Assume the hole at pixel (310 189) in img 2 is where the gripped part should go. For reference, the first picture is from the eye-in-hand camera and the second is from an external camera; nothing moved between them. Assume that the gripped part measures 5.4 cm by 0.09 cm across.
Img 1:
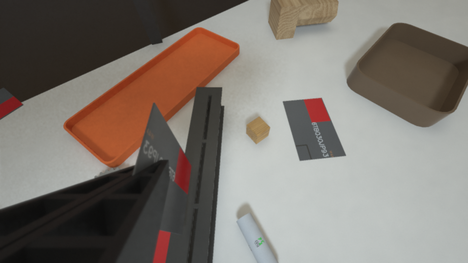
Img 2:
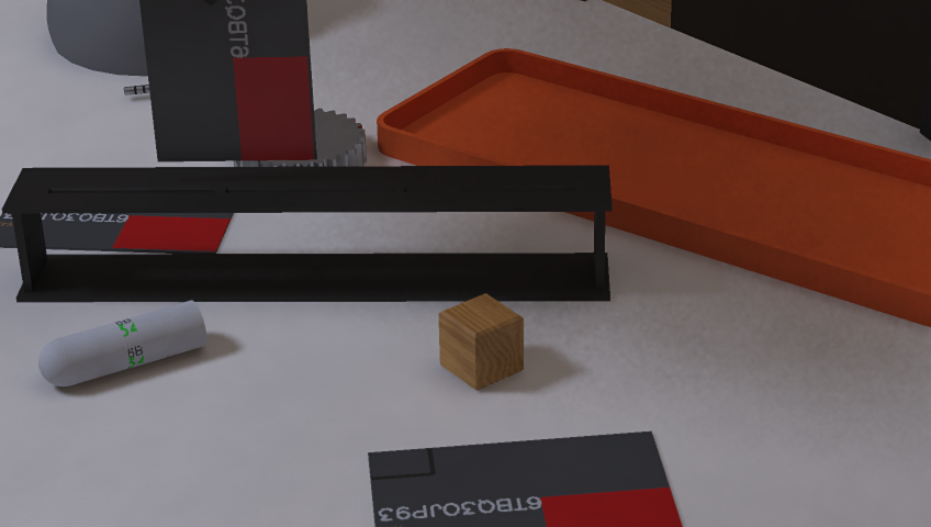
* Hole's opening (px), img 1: (200, 170)
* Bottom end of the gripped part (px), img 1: (186, 196)
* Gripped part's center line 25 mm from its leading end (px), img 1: (178, 188)
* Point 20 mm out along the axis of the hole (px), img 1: (196, 162)
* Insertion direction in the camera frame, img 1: [0.00, 0.51, 0.86]
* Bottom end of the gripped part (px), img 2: (237, 160)
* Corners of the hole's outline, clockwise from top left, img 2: (228, 188), (393, 187), (392, 191), (227, 191)
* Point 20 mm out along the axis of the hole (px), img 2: (306, 135)
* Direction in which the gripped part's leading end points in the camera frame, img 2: [0.02, 0.87, 0.50]
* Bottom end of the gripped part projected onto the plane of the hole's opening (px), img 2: (239, 180)
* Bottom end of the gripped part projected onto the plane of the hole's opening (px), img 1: (188, 198)

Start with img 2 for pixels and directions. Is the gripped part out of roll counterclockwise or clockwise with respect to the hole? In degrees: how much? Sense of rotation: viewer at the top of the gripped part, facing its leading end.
1° counterclockwise

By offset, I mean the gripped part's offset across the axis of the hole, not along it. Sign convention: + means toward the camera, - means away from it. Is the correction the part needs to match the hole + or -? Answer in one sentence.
The correction is +.

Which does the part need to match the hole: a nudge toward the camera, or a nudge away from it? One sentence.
It needs a nudge toward the camera.
